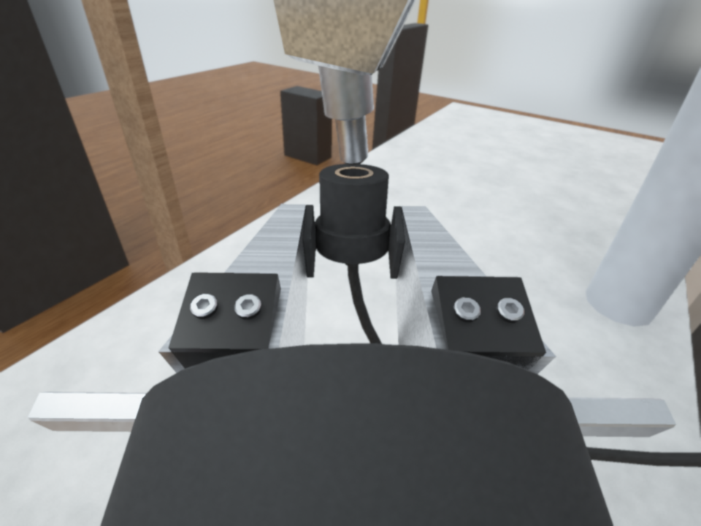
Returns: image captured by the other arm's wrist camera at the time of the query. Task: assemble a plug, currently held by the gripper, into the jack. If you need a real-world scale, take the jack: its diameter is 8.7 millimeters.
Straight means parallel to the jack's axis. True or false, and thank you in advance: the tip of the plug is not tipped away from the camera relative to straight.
False
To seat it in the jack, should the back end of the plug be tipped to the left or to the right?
right
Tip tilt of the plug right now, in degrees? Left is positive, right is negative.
-7.0°
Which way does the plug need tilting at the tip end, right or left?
Left
